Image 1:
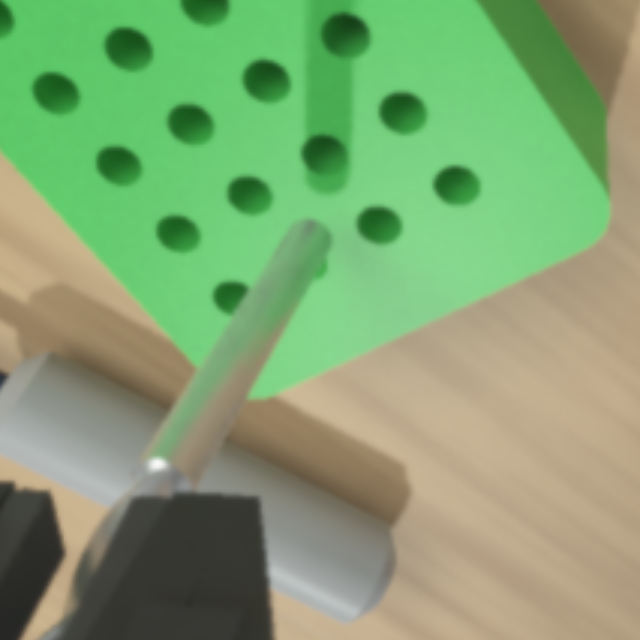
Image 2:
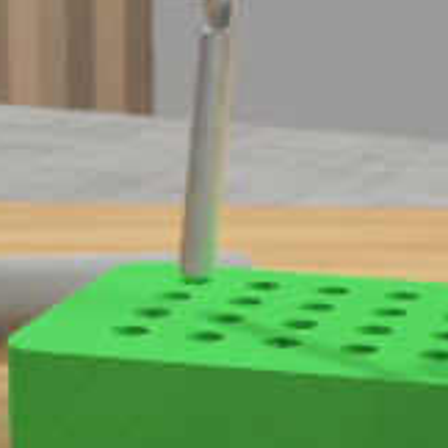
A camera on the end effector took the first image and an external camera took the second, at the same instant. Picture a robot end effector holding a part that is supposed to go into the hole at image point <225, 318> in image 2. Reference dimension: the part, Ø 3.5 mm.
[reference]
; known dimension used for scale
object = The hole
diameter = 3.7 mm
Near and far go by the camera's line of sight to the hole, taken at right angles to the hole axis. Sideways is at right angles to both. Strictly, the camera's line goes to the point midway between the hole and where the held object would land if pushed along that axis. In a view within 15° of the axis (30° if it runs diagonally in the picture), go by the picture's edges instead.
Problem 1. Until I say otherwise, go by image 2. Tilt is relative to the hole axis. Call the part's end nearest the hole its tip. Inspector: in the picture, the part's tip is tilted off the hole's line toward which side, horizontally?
Left

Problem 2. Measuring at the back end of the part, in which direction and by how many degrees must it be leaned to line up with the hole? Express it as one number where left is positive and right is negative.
+5°

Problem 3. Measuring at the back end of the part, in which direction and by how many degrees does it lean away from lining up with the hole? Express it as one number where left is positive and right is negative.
-5°

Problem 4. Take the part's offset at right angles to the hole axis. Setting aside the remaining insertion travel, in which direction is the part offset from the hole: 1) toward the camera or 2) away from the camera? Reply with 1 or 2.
2

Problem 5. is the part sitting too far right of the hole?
no

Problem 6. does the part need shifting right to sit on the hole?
yes

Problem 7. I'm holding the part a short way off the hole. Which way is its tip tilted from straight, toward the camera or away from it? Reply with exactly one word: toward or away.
toward

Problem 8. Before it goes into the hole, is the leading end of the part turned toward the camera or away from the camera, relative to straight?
toward
